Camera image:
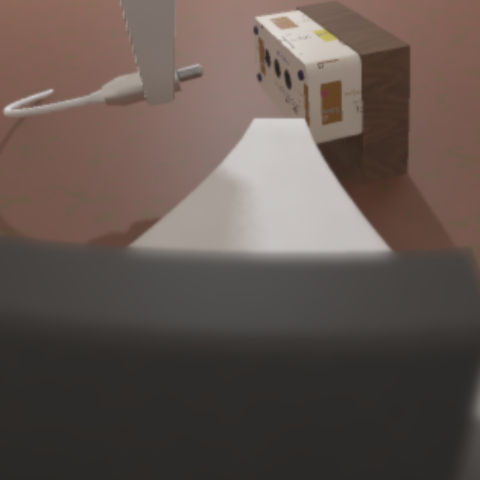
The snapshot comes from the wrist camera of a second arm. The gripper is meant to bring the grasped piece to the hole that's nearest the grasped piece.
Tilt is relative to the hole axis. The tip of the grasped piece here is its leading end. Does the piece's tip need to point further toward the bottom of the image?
Yes
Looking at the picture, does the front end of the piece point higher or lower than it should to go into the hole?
higher
